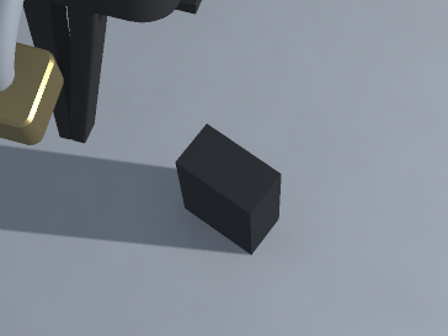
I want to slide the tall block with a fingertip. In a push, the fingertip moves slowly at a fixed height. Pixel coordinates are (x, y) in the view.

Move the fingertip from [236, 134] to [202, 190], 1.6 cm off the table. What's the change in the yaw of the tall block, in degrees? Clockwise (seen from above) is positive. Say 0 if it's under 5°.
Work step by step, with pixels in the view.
In the view, it goes mostly down.
The center of mass is at [230, 192]. Projected to the push's height, it's at [231, 205].
The push's line passes left of the center of mass.
Pushing down, left of the center of mass, turns it counterclockwise.
Answer: -36
